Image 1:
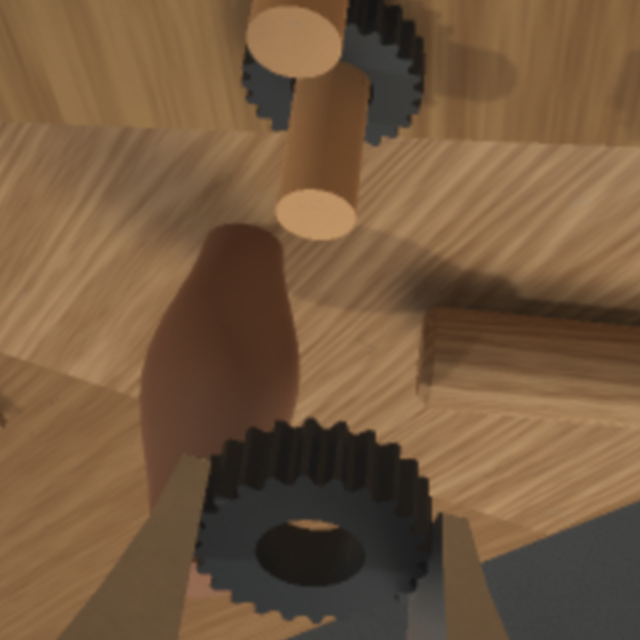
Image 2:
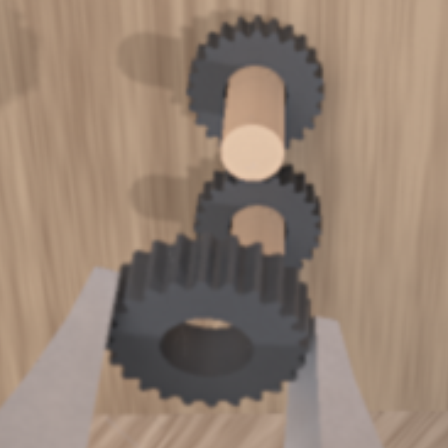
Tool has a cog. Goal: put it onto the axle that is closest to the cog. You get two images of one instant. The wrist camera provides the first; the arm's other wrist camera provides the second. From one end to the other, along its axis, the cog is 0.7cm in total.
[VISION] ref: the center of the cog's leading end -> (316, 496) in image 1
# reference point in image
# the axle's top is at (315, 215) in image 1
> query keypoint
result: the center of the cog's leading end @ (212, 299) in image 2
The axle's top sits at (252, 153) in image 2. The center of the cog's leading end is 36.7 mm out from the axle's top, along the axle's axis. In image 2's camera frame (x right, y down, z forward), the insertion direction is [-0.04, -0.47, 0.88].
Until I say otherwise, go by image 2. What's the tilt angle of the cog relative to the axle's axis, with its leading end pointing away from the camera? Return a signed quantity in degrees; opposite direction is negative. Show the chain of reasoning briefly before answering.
If it were straight, the cog would be seen about 37° from end-on
It's seen about 51° from end-on
Its rear end leans 51 - 37 = 14° farther from the camera, so its leading end points closer to the camera
=> -14
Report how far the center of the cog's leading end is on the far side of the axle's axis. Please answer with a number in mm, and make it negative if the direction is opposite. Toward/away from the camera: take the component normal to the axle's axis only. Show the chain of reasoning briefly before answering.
Image 2: leading end at (212, 299), axle at (252, 153)
Image 1: leading end at (316, 496), axle at (315, 215)
Let g be the gap along the axis, d the offset away from image 2's camera, and s the offset to the right in image 2
s ≈ -3.8 mm
In image 2 it looks 17.7 mm out along the axis: 0.47 g + 0.88 d + 0.02 s = 17.7
In image 1 it looks 28.4 mm out along the axis: 0.78 g - 0.62 d + 0.04 s = 28.4
Solving: g = 37.0 mm, d = 0.5 mm
=> 0.5
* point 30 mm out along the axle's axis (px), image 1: (286, 437)
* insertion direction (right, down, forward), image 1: [0.04, -0.83, 0.56]
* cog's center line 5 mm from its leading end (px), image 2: (208, 333)
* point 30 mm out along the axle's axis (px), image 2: (246, 266)
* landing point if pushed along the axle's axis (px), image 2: (227, 154)
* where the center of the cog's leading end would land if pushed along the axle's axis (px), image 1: (347, 216)
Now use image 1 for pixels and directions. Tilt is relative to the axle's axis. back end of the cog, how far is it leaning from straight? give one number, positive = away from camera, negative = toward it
-14°
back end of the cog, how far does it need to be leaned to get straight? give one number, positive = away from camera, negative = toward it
+14°
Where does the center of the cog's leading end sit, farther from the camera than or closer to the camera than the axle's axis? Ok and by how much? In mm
0.7 mm closer
